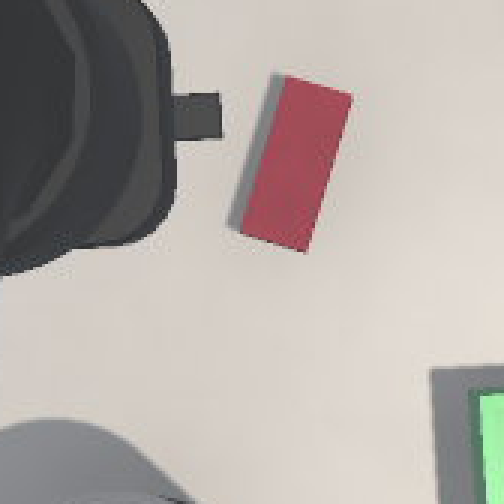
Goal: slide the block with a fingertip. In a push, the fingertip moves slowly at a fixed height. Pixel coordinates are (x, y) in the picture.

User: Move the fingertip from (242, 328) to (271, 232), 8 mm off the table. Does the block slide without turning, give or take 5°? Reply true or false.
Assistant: true
